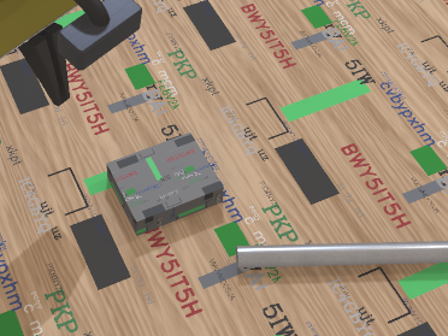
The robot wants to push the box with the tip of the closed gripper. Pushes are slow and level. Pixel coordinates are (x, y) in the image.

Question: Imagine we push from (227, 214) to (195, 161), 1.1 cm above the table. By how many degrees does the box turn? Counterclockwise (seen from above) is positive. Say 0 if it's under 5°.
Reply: 46
